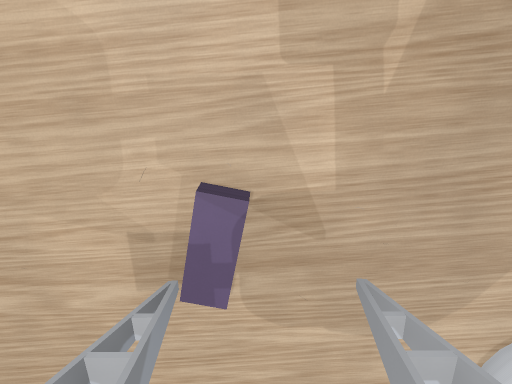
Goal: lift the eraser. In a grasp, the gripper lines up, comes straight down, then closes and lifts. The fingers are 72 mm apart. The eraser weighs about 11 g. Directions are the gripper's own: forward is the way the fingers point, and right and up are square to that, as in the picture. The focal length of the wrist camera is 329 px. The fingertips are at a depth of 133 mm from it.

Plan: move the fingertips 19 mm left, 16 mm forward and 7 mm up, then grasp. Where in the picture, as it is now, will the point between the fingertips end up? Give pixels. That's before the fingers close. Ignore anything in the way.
(224, 249)

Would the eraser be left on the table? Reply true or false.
false
